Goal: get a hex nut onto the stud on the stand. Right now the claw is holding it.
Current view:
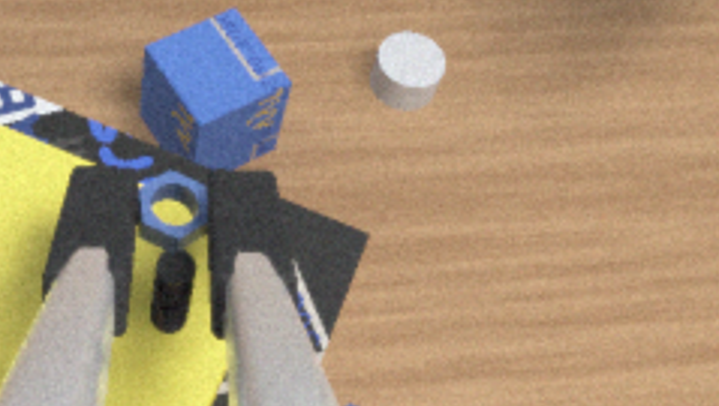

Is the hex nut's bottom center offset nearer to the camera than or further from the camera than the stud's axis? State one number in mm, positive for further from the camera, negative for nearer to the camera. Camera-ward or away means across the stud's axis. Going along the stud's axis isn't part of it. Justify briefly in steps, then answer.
Bottom at [169, 220], stud at [176, 265]
Gap along the axis ≈ 0.5 mm
Pushed straight on, it lands at [169, 222]
Its miss has a component of 41.7 px further from the camera
Scale that way ≈ 6.25 px/mm
Offset = 41.7 / 6.25 = 6.7 mm
So: 6.7
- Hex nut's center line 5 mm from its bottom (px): [174, 204]
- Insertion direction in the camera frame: [-0.07, 0.54, 0.84]
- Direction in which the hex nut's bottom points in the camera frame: [-0.15, 0.54, 0.83]
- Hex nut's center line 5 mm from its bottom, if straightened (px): [171, 204]
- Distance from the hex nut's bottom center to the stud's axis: 6.9 mm
